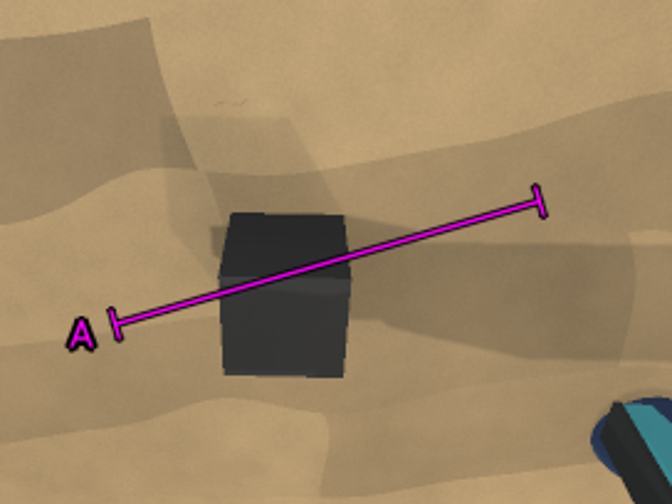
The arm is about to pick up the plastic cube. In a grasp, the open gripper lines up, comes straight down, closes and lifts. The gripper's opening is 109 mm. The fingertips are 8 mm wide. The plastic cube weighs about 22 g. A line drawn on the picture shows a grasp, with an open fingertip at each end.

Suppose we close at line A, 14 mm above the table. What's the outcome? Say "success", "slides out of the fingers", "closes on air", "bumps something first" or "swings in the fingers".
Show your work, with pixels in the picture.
Open fingertips: (115, 324) and (539, 201)
Way in: clear.
The fingers overlap it by 15 mm from their tips.
Width at the pads: 33 mm
Once gripped, the pads press on it about 10° from head-on.
Weight: about 22 g
Center of mass: (285, 292), 5 mm horizontally from the middle of where it's gripped
The pads can hold that.
Answer: success
